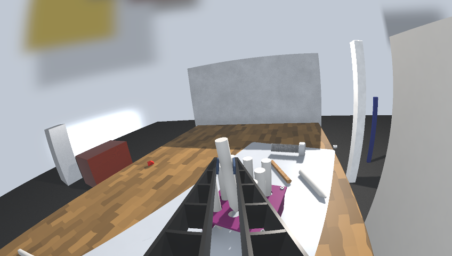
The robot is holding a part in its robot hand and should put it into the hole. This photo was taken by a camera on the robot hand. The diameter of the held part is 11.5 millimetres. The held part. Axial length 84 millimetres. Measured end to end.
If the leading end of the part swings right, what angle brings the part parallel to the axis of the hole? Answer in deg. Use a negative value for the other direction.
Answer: -4

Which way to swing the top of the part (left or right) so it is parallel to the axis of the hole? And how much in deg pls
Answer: 4 degrees right

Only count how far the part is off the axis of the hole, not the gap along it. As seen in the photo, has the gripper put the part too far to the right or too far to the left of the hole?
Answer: It has put it too far to the right.

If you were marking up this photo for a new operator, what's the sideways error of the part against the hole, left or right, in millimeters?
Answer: Right, 2.6 mm

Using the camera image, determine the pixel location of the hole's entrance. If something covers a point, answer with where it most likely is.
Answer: [234, 212]

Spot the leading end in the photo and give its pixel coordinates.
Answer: [236, 211]

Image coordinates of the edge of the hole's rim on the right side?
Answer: [240, 212]

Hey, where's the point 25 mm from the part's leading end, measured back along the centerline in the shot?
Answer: [232, 194]

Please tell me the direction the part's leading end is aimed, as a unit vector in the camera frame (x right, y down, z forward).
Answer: [0.18, 0.95, 0.26]

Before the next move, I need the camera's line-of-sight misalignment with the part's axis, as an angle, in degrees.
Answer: 47

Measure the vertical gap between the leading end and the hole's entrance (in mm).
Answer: 3.9

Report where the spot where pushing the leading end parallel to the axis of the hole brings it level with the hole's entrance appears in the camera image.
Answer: [236, 214]

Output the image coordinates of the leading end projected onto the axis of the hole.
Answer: [233, 210]
